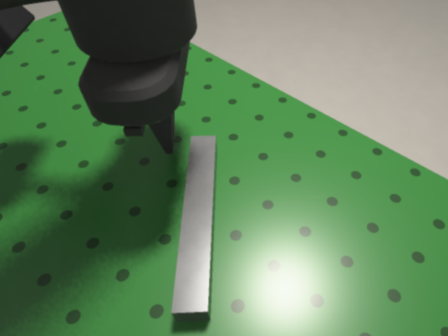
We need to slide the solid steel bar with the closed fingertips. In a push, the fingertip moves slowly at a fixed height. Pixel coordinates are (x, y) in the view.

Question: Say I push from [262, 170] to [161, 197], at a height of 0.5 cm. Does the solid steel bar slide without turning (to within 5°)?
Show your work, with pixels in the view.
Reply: In the view, it goes mostly left.
The center of mass is at [199, 214].
The push's line passes above the center of mass.
Pushing left, above the center of mass, turns it counterclockwise.
Answer: No
